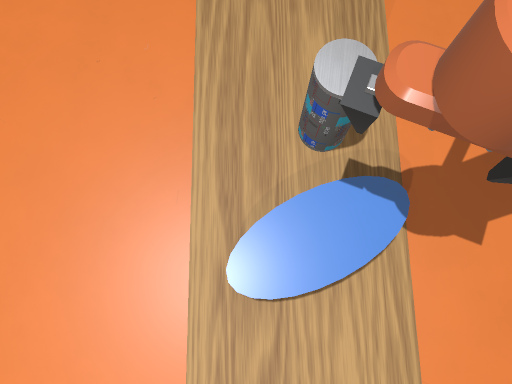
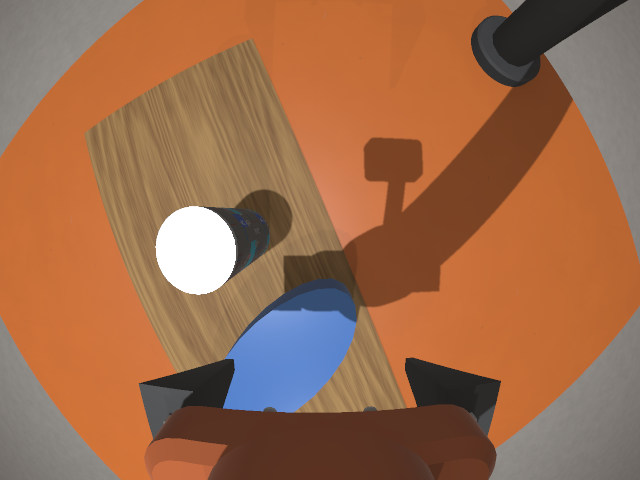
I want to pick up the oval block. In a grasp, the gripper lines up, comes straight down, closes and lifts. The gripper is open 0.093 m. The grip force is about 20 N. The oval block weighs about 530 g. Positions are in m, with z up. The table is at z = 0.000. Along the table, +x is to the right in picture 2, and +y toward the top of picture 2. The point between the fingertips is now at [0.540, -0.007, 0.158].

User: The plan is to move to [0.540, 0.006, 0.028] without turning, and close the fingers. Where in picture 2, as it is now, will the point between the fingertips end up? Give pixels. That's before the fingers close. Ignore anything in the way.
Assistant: [319, 288]

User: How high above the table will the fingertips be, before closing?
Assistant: 0.028 m

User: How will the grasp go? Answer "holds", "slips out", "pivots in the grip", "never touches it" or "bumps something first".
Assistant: slips out

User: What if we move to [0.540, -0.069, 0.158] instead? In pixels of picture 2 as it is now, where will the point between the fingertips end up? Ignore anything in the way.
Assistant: [319, 451]

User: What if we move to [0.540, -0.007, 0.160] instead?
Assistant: [319, 367]

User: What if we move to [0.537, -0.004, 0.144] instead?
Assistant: [314, 350]

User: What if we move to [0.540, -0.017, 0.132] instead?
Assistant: [319, 362]

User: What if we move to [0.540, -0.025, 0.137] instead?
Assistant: [319, 376]

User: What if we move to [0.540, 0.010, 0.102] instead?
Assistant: [320, 306]

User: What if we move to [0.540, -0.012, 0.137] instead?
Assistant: [319, 358]

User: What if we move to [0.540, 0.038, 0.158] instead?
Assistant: [319, 284]
